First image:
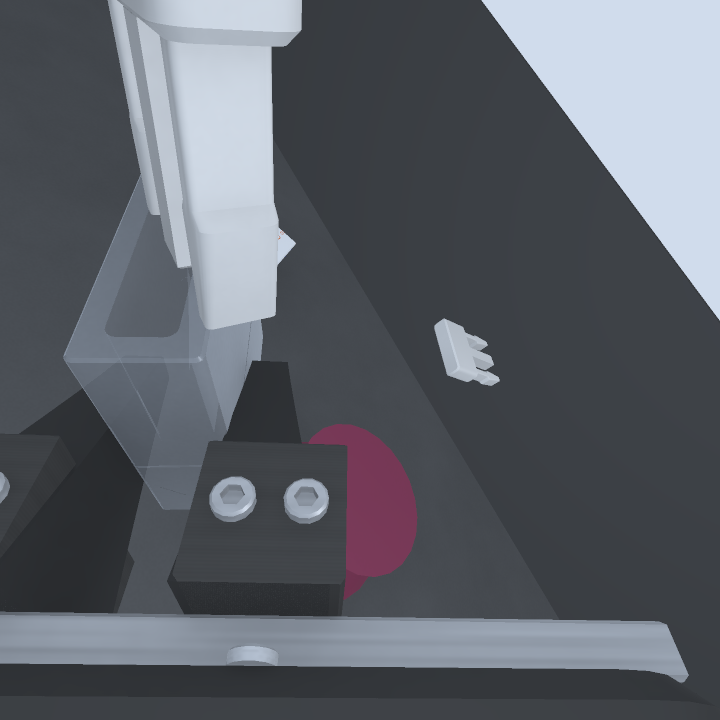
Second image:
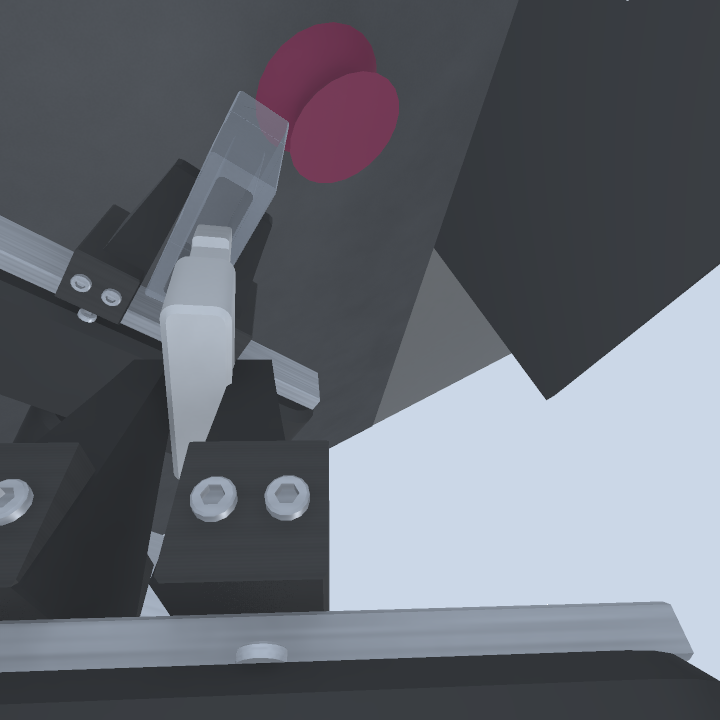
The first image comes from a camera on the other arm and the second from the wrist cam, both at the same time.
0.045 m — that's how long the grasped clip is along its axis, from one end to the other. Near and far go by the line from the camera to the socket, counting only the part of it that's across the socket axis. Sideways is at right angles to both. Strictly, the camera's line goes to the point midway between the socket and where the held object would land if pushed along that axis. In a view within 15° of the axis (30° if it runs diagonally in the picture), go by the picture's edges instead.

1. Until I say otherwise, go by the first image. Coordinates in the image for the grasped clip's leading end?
(202, 252)

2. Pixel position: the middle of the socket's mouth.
(169, 239)

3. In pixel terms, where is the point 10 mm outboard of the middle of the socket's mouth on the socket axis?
(150, 174)

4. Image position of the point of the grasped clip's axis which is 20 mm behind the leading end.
(180, 72)

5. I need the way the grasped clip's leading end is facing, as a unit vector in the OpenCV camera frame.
[-0.10, 0.76, 0.65]

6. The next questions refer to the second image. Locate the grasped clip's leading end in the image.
(215, 288)

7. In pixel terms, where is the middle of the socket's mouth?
(205, 246)

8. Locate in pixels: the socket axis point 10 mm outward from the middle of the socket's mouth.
(196, 270)

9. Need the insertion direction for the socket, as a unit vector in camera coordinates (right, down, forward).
[-0.04, -0.69, 0.72]

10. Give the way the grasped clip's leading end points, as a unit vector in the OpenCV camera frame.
[-0.18, -0.58, 0.79]

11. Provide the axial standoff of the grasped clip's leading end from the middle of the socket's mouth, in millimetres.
3.7 mm

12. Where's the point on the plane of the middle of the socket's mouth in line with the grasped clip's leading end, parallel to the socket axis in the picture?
(218, 280)

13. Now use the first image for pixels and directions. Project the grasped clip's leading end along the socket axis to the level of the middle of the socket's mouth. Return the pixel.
(208, 274)

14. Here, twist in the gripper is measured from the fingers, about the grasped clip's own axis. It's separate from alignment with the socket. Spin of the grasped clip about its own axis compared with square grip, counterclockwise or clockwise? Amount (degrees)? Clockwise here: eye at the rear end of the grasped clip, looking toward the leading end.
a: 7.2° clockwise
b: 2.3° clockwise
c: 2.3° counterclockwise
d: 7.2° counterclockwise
a

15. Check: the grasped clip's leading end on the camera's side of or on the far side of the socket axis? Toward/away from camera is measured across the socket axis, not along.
camera's side

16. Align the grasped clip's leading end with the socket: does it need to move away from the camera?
yes

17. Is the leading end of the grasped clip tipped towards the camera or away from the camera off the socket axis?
towards

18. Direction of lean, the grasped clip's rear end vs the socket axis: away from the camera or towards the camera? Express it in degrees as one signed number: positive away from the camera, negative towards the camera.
+9.6

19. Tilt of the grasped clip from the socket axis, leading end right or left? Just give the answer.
left

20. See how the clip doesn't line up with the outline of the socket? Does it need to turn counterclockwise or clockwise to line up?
clockwise

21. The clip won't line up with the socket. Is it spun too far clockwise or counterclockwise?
It's spun 24.5° too far counterclockwise.

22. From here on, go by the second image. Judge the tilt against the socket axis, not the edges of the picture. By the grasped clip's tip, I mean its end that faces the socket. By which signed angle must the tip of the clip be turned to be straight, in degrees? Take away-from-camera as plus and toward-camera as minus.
-10.4°

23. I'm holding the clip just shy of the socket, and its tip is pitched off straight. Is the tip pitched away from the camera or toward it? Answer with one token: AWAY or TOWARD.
AWAY
